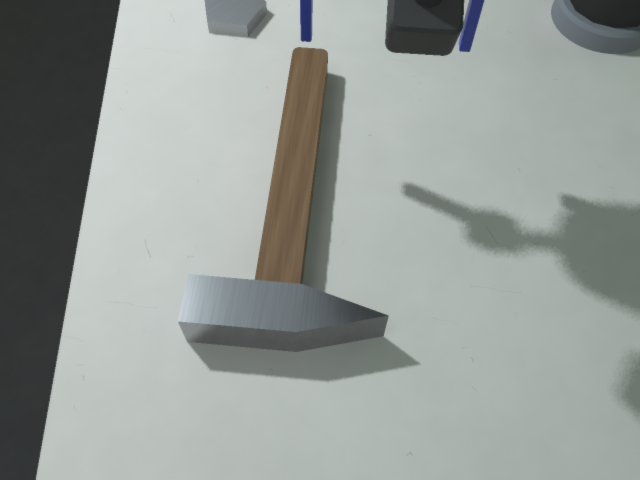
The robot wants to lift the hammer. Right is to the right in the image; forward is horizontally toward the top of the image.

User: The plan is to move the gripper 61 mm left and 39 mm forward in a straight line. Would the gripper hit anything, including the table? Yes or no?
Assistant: No
